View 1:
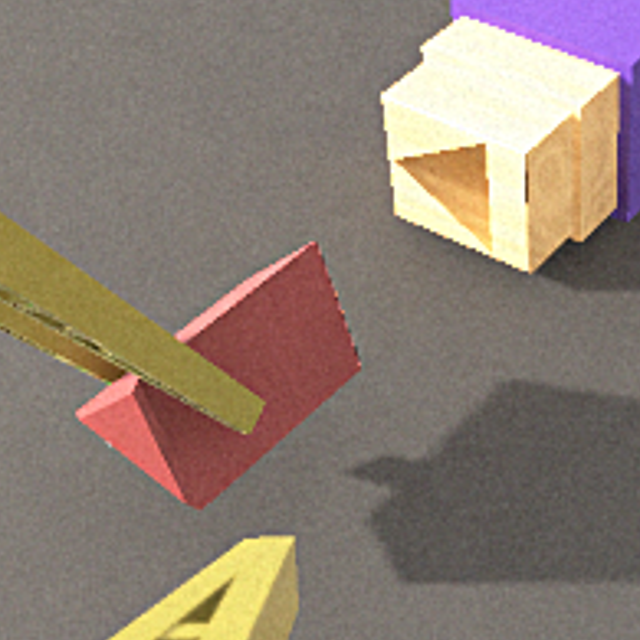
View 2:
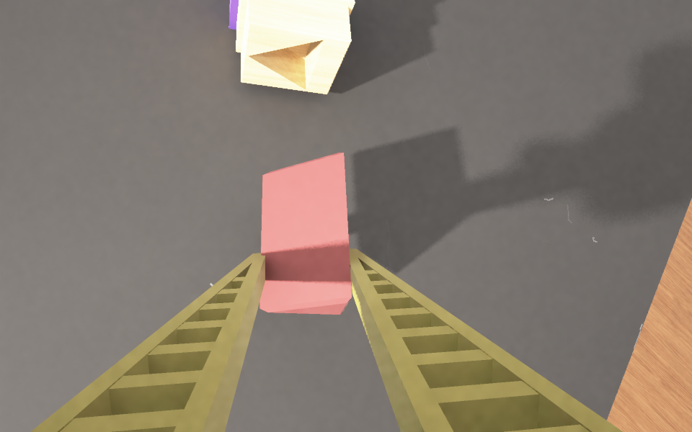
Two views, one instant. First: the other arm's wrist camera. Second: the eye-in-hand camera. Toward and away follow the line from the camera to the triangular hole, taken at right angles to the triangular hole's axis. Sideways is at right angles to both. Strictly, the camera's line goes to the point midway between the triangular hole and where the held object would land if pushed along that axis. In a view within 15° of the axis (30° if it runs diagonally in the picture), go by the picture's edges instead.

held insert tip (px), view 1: x=311, y=294
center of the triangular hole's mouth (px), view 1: x=456, y=186
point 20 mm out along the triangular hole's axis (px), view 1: x=397, y=237
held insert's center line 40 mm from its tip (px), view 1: x=150, y=425
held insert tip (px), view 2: x=314, y=171
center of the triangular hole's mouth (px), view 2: x=293, y=63
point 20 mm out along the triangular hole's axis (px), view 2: x=294, y=108
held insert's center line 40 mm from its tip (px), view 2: x=318, y=296
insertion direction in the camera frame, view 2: [-0.07, -0.94, 0.34]
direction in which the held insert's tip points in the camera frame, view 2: [-0.05, -0.94, 0.35]
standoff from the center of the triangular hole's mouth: 49.0 mm
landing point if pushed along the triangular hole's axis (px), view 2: x=308, y=49
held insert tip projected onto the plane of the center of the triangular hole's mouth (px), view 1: x=469, y=159
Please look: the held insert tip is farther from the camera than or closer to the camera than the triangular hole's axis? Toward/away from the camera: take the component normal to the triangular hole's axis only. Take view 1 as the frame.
closer
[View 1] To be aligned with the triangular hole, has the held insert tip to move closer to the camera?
no
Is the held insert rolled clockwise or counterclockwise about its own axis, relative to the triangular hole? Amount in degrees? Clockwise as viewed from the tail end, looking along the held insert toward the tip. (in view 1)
counterclockwise, 13 deg
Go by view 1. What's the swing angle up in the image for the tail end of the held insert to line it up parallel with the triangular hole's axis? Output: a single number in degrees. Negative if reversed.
-1
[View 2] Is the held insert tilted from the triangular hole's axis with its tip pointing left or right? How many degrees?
right, 1 deg
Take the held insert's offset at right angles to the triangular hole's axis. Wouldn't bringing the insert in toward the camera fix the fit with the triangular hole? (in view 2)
No
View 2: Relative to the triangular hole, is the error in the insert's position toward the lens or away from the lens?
Toward the lens
